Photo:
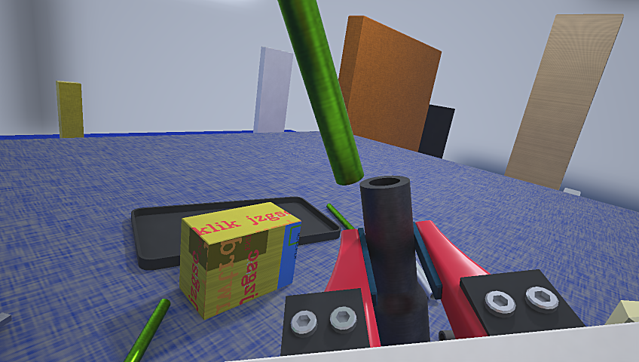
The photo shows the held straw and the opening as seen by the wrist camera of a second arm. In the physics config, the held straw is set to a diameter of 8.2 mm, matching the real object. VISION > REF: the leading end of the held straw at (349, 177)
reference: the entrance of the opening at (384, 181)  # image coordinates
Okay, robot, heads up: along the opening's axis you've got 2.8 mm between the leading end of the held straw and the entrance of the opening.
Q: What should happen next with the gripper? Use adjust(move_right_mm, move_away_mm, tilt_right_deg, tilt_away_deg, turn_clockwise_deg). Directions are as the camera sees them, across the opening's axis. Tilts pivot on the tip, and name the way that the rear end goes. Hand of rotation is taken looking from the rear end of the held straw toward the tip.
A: adjust(9.4, 2.4, 8, 15, 0)
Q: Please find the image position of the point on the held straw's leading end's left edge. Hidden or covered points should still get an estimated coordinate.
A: (335, 180)
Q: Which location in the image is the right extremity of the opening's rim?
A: (400, 180)
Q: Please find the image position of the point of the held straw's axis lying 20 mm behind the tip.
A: (329, 110)
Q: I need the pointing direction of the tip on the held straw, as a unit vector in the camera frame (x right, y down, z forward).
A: [0.29, 0.86, 0.42]
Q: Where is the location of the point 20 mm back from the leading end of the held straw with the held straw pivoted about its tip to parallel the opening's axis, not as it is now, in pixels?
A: (341, 104)
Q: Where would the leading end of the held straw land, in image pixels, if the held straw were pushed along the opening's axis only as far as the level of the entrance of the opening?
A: (350, 187)
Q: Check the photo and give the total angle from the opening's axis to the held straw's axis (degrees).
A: 17
